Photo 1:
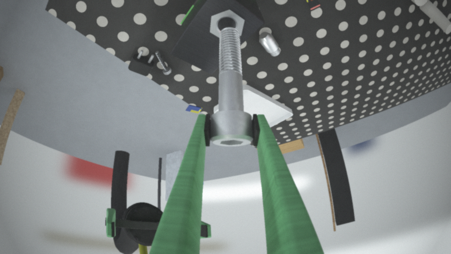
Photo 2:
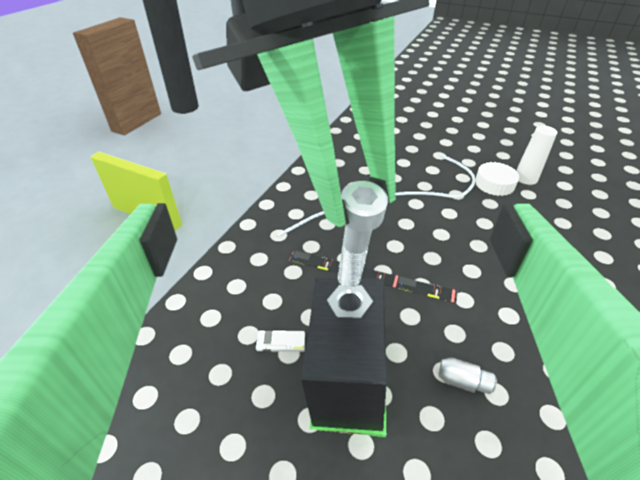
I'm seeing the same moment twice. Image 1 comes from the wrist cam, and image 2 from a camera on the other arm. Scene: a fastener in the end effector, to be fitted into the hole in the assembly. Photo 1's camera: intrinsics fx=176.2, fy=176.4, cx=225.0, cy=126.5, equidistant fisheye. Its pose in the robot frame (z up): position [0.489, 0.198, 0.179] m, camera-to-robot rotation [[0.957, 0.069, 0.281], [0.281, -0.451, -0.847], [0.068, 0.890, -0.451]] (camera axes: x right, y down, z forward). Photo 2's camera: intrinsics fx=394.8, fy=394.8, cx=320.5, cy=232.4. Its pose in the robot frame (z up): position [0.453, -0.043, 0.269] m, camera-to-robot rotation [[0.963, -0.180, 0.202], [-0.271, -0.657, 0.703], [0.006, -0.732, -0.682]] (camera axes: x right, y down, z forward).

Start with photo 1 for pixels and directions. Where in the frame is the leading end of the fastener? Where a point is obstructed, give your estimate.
(229, 33)
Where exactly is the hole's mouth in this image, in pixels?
(226, 25)
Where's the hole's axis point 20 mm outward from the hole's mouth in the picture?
(227, 36)
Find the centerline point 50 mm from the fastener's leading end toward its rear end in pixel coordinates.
(230, 86)
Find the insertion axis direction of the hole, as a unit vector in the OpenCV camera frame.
[0.00, -0.87, 0.50]
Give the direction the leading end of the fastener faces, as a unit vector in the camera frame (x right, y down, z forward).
[0.00, -0.95, 0.30]
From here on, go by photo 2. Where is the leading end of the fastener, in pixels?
(349, 279)
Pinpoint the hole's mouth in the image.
(349, 300)
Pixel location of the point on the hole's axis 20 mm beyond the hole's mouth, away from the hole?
(348, 282)
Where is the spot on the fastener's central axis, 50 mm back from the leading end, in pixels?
(357, 237)
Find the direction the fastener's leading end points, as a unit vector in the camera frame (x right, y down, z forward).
[-0.04, 0.60, 0.80]
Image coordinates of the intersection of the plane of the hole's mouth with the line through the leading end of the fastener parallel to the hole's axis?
(349, 296)
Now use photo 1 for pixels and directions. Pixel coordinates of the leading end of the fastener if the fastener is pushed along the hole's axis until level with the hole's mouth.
(229, 23)
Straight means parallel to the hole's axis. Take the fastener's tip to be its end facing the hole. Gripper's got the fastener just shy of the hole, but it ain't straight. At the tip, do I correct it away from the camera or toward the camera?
Away
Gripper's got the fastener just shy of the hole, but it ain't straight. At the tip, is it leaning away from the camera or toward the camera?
Toward
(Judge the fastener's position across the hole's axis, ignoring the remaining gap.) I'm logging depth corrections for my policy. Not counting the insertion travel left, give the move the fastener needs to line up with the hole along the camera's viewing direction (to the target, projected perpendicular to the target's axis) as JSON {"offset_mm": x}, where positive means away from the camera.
{"offset_mm": 3}
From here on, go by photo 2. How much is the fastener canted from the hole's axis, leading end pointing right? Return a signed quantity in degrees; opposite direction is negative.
-7
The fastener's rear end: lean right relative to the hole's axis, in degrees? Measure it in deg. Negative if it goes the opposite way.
7
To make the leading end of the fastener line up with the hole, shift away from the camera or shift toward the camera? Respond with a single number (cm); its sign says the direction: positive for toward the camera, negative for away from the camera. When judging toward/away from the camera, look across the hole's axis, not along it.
0.4
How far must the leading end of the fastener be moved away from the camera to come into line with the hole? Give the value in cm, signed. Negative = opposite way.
-0.4
